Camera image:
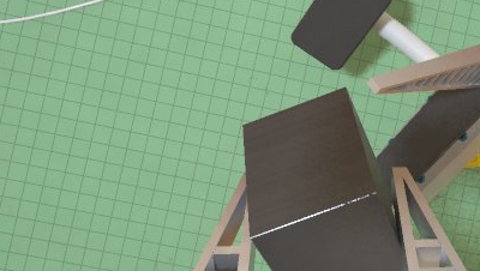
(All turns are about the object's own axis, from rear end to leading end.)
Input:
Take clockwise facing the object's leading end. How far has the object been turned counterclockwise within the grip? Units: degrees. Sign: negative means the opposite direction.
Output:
-18.4
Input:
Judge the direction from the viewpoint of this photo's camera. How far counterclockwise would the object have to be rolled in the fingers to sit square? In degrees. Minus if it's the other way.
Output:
-18.4
